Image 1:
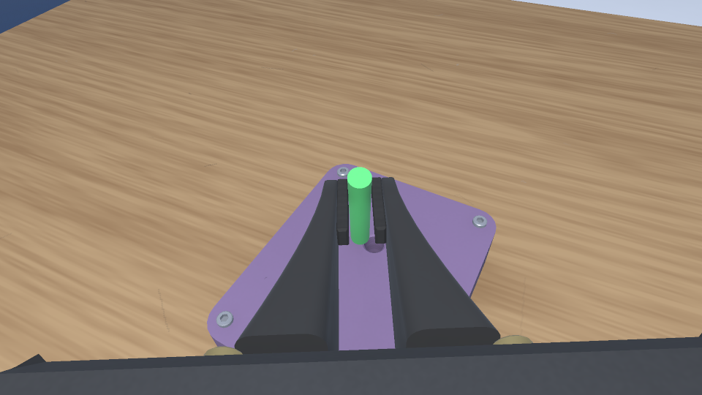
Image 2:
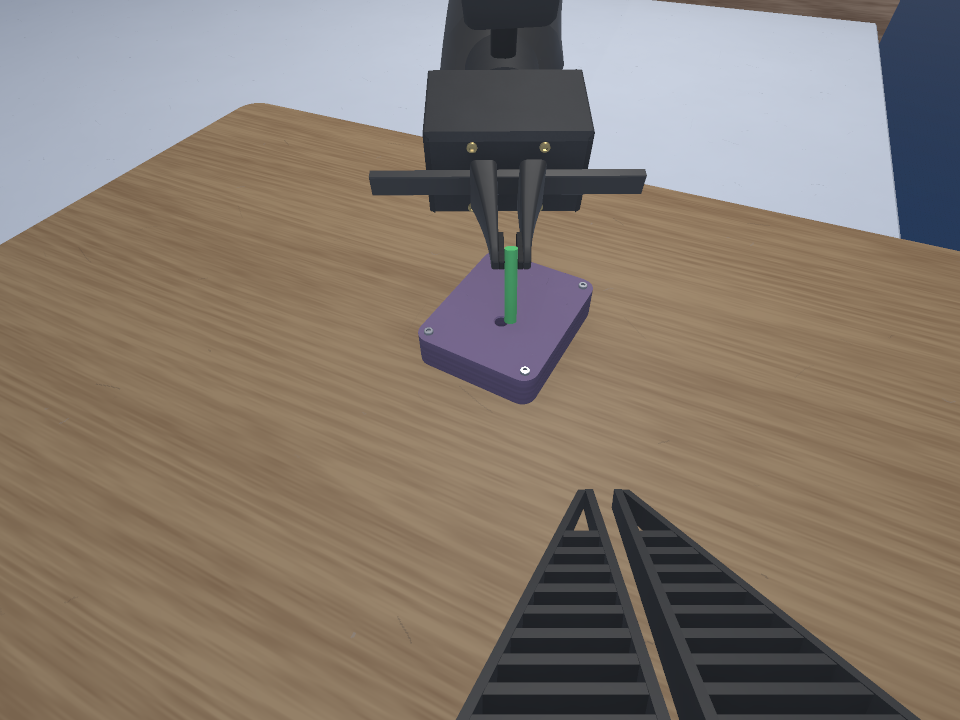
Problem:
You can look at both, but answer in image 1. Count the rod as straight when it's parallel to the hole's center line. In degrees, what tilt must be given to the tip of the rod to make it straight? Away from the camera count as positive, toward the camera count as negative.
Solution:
-15°
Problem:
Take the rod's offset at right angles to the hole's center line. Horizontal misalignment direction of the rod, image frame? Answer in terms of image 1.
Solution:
left
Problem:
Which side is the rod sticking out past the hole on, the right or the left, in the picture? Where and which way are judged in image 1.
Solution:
left
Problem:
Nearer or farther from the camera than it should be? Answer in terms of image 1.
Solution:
farther
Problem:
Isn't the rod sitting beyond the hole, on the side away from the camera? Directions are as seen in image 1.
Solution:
Yes
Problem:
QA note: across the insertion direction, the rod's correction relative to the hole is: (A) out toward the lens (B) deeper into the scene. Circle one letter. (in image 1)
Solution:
A
